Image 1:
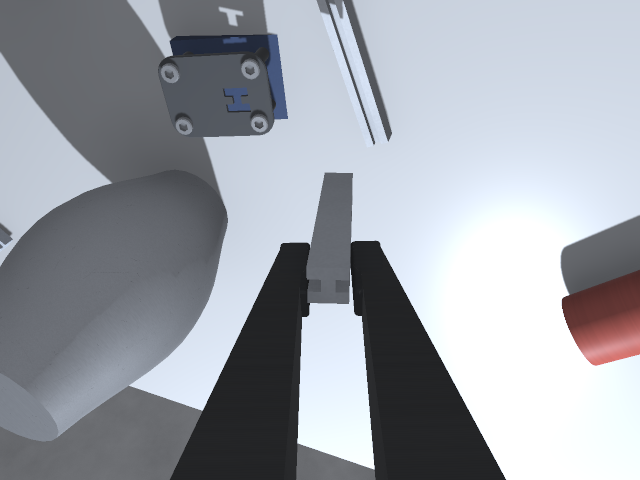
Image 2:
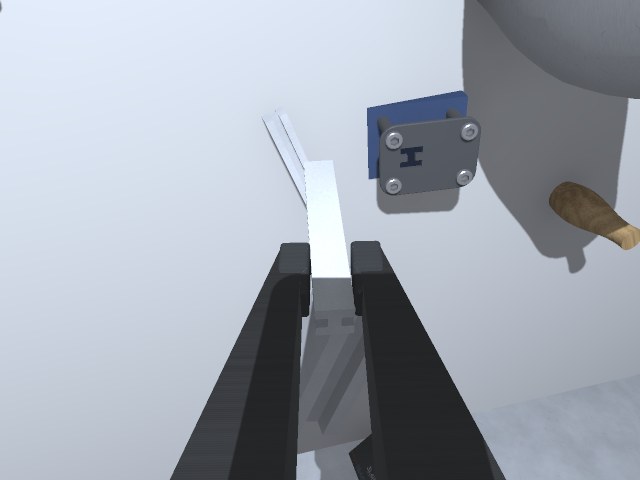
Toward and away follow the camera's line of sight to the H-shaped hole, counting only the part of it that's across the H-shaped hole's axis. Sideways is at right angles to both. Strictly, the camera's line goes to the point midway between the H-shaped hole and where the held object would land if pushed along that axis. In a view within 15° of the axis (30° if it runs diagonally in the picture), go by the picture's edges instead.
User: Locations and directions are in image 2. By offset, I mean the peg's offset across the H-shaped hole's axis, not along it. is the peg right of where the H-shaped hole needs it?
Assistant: no
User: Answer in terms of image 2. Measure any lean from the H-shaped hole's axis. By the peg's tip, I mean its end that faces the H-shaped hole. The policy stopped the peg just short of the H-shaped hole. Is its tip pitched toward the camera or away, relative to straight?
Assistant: Its tip is pitched toward the camera.
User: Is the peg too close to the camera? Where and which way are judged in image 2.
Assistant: Yes.
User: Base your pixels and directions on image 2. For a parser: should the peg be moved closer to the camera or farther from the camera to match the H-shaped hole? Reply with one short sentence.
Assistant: It should be moved farther from the camera.
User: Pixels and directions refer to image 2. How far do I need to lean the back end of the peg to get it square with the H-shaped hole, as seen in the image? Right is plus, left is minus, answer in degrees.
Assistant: 5°
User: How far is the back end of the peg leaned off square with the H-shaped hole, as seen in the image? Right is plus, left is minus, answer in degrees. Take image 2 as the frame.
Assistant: -5°
